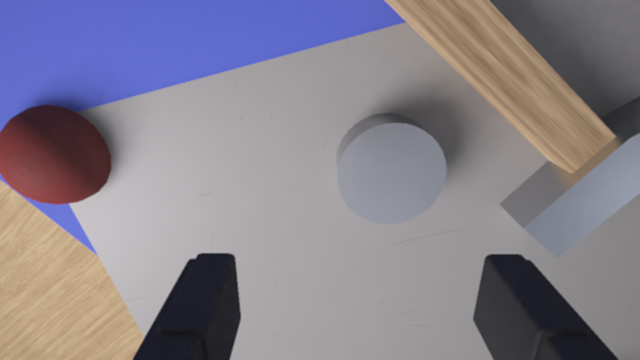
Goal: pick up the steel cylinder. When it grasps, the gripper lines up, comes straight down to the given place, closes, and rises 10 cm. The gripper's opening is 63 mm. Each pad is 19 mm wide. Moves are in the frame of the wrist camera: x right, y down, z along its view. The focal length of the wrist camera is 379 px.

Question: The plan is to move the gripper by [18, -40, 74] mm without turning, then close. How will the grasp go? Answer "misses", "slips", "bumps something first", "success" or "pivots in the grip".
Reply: misses
